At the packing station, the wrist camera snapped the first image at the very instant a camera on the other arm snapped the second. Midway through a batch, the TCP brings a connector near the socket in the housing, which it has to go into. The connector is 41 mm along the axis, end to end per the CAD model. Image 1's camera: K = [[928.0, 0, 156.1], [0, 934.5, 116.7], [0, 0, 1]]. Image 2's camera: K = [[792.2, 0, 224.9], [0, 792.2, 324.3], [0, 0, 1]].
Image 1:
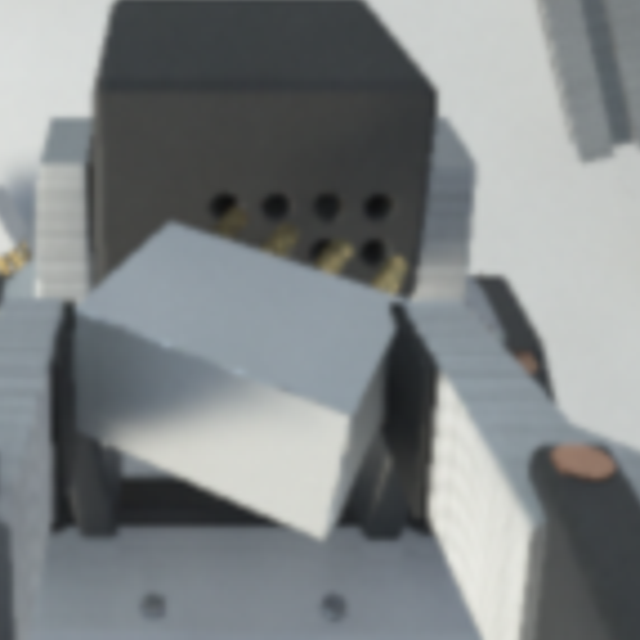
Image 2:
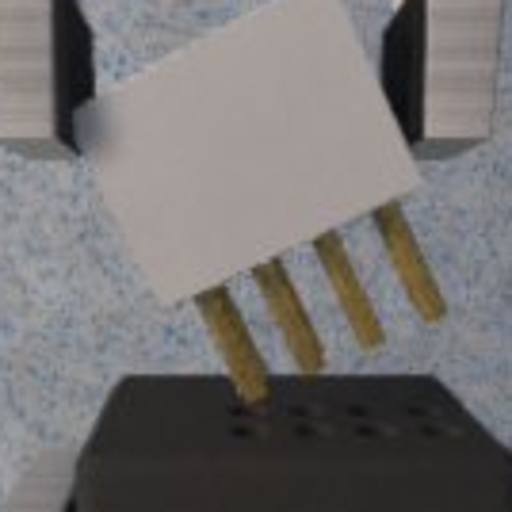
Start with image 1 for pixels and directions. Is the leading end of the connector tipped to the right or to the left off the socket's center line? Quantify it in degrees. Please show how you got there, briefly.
Leading end at [310, 264]
30 mm back along its center line: [232, 371]
If it were straight, that would be at [347, 395]
The difference has a component of 104.9 px to the left
At about 8.38 px/mm, that's 104.9 / 8.38 = 12.5 mm
Its rear end leans asin(12.5 / 30) = 25° that way, so its leading end points to the right
Answer: 25° right

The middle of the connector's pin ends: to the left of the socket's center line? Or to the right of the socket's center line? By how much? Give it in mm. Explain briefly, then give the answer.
Leading end at [310, 264], socket at [301, 230]
Gap along the axis ≈ 9.7 mm
Pushed straight in, it lands at [301, 232]
Its miss has a component of 1.1 px to the left
Scale that way ≈ 6.39 px/mm
Offset = 1.1 / 6.39 = 0.2 mm
Answer: 0.2 mm left

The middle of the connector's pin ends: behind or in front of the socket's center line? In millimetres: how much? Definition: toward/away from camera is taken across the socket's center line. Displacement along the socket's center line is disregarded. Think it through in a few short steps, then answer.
Image 1: leading end at [310, 264], socket at [301, 230]
Image 2: leading end at [342, 349], socket at [340, 420]
Let g be the gap along the axis, d the offset away from image 1's camera, and s the offset to the right in image 1
s ≈ -0.2 mm
In image 1 it looks 5.1 mm out along the axis: 0.49 g + 0.87 d = 5.1
In image 2 it looks 9.0 mm out along the axis: 0.95 g - 0.29 d + 0.14 s = 9.0
Solving: g = 9.6 mm, d = 0.4 mm
Answer: 0.4 mm behind

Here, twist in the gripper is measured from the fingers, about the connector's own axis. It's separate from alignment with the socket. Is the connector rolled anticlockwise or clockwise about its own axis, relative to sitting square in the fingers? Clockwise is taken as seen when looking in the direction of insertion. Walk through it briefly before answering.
Across its leading end, its midline runs from [228, 237] to [398, 293]
Square in the fingers, that would run from [227, 245] to [399, 284]
So it's rolled about 6° clockwise
Answer: Clockwise

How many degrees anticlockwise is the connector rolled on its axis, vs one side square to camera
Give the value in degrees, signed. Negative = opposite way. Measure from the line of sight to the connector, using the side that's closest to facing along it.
22

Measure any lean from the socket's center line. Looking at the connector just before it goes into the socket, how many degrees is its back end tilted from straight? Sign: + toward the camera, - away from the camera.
+10°

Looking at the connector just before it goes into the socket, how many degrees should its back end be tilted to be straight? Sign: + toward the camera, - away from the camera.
-10°
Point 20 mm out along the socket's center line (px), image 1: [321, 300]
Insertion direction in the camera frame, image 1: [0.01, -0.36, 0.93]
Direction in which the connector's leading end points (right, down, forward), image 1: [0.45, -0.30, 0.84]
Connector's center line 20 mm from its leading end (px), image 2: [274, 207]
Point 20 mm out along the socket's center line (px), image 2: [344, 268]
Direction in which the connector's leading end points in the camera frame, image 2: [0.45, 0.88, 0.15]
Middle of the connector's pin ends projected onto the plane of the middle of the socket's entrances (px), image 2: [340, 421]
